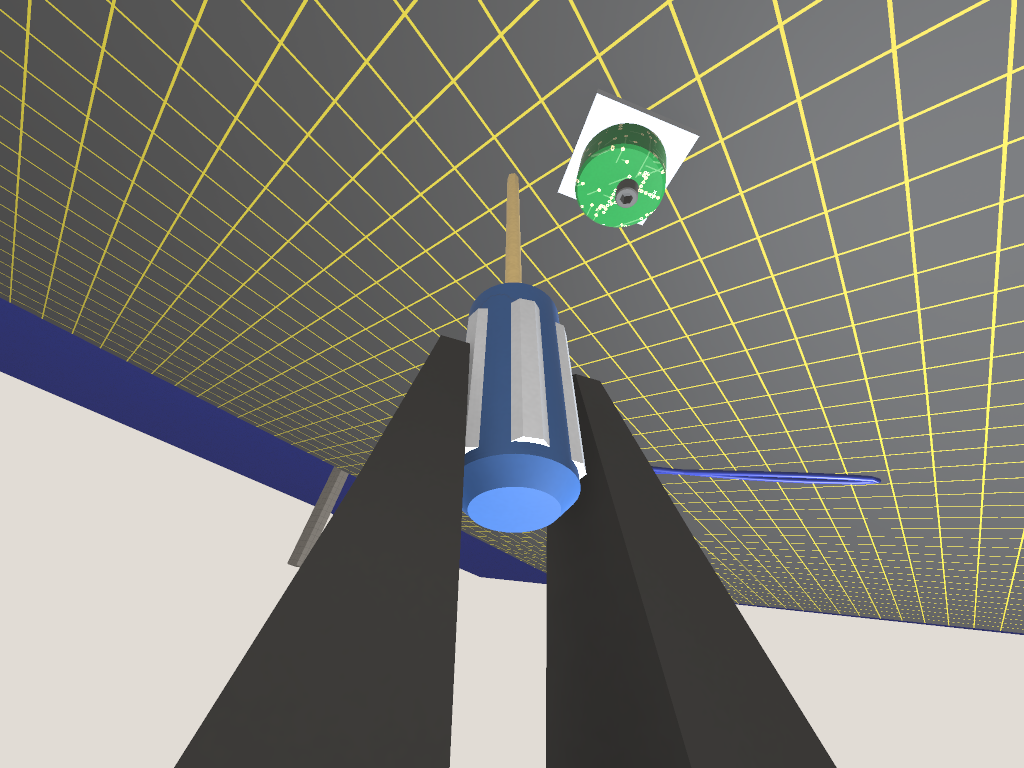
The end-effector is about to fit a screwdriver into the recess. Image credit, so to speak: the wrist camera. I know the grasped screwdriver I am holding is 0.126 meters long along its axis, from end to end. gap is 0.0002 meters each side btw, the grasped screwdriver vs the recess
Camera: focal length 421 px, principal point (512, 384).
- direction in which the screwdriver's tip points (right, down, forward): [0.00, -0.71, 0.70]
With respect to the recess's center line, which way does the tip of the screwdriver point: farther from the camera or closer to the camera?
farther
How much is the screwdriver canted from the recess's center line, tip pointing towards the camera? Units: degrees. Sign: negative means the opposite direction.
-13
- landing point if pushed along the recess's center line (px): (514, 173)
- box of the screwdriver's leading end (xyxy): [507, 172, 518, 183]
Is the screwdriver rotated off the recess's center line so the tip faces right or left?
left
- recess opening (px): (626, 198)
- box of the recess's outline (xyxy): [620, 193, 632, 203]
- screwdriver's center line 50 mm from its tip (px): (513, 247)
